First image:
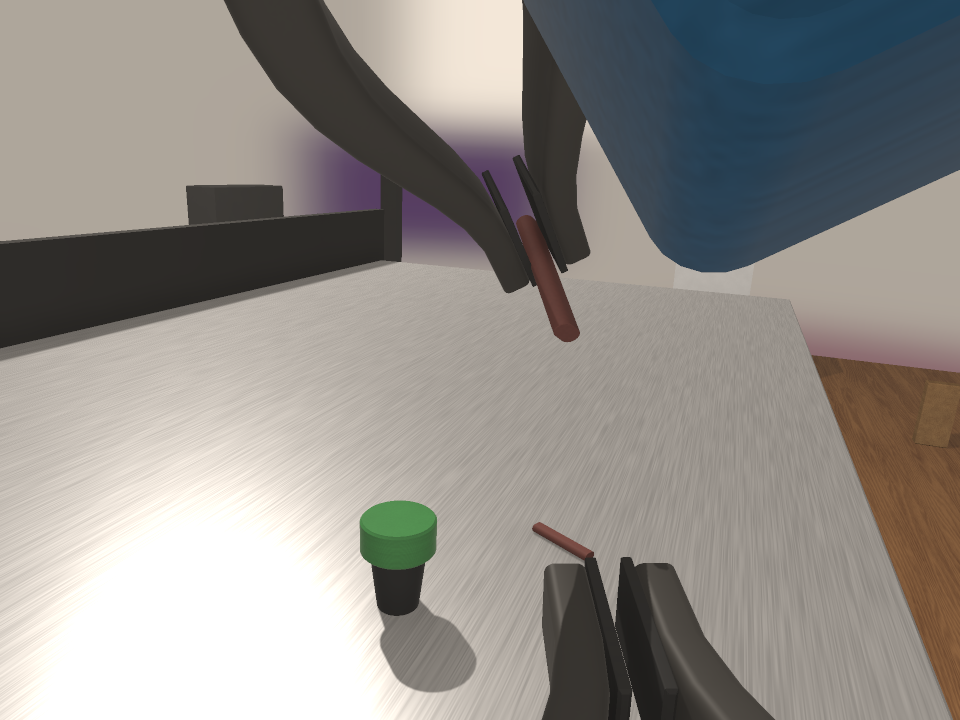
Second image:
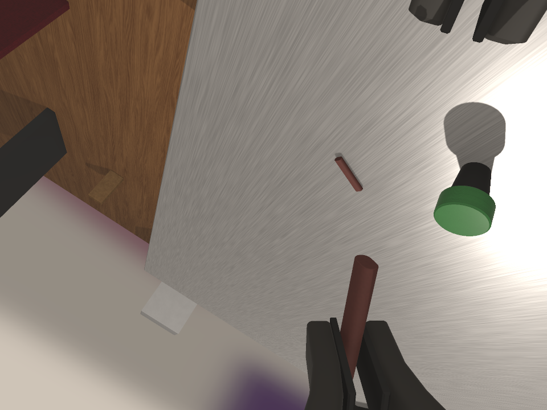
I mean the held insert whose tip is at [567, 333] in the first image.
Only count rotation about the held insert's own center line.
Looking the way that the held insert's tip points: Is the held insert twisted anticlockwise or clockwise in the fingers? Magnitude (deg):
19.6° clockwise
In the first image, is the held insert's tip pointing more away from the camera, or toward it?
Toward
